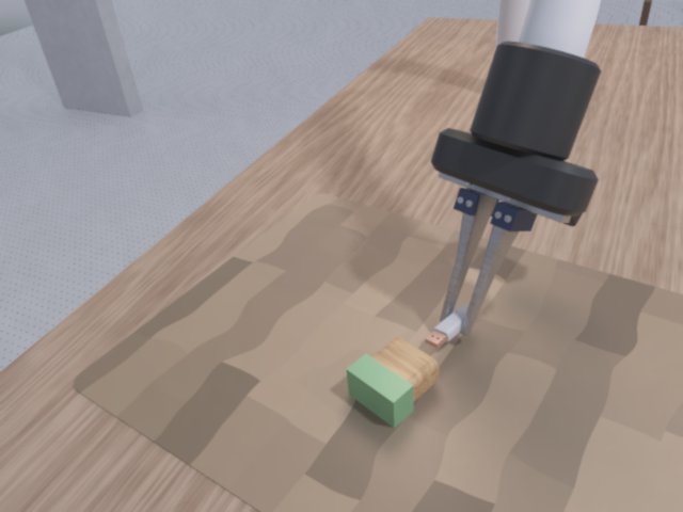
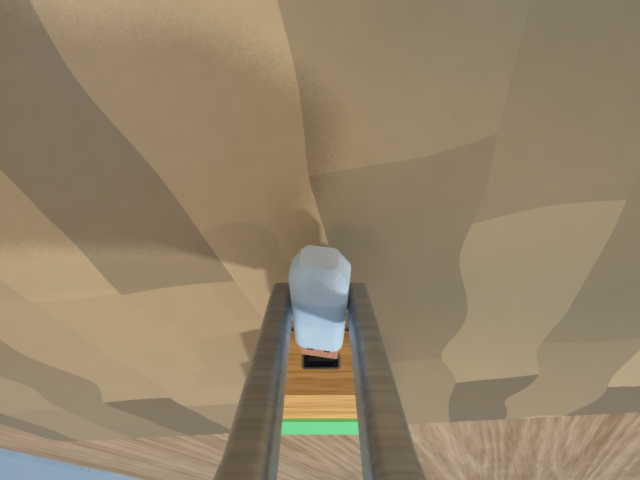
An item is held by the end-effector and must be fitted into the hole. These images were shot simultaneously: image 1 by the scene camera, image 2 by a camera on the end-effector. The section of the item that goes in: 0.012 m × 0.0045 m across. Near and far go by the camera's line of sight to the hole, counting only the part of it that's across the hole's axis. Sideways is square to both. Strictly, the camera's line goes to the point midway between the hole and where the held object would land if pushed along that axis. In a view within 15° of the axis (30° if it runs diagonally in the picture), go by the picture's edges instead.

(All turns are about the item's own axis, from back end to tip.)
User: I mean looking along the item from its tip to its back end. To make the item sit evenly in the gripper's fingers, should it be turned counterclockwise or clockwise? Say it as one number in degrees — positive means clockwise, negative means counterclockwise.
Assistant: 9

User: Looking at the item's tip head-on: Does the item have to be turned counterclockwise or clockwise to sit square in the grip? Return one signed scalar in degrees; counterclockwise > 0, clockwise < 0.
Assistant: -9

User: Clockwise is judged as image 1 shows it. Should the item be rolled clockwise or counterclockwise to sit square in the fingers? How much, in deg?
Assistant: 9° clockwise
